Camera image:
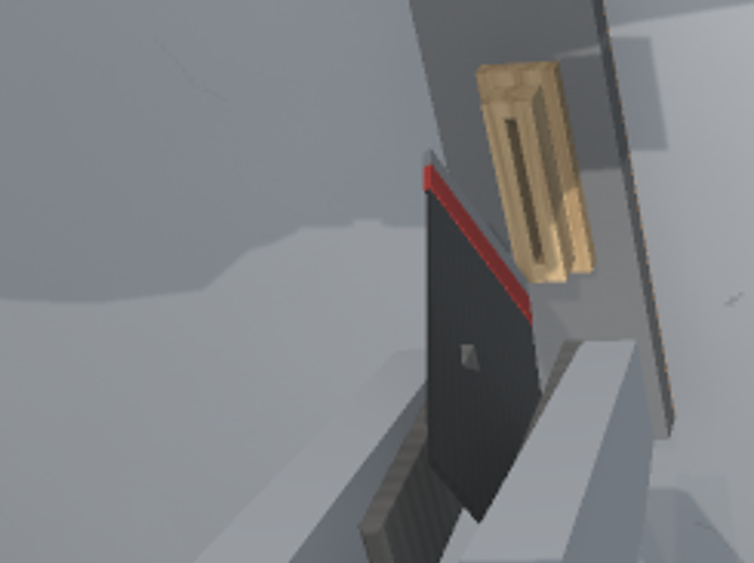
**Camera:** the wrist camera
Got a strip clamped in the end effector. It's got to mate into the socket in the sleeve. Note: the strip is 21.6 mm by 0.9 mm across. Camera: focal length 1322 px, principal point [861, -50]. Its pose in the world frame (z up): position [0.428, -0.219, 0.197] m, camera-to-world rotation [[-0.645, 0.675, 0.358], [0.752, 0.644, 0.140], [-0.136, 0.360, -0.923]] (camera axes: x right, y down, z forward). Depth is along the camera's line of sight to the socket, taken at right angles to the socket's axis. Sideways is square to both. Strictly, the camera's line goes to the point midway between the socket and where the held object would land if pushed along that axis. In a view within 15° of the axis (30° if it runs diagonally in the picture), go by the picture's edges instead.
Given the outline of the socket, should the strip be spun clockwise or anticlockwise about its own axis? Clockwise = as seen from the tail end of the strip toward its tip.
clockwise
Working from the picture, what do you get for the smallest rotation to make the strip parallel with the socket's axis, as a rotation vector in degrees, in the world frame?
[13, 16, 0]
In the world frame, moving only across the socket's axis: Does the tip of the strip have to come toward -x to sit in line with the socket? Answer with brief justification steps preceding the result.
Move to the right ≈ 3.8 mm, along [-0.17, 0.98, -0.07]
Move away from the viewer ≈ 3.1 mm, along [0.98, 0.18, 0.05]
x: 3.8 × -0.17 + 3.1 × 0.98 = 2.4 mm
Answer: no
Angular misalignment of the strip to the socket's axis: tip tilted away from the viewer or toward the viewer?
away
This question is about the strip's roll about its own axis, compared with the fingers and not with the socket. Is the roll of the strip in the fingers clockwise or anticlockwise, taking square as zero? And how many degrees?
anticlockwise, 21°
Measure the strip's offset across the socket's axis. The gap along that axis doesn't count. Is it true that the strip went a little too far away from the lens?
No
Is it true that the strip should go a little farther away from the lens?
Yes
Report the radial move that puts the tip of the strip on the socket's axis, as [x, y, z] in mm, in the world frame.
[2.4, 4.3, -0.1]
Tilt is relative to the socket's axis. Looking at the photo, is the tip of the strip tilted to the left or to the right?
To the left.
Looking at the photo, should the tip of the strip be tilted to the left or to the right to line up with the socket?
To the right.
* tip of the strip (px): [476, 217]
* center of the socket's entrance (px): [524, 194]
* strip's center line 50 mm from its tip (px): [498, 490]
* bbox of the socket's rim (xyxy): [504, 120, 544, 266]
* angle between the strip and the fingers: 21°
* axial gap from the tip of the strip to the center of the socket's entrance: 12.9 mm
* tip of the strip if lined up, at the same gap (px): [494, 250]
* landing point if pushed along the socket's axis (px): [508, 163]
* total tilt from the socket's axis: 21°
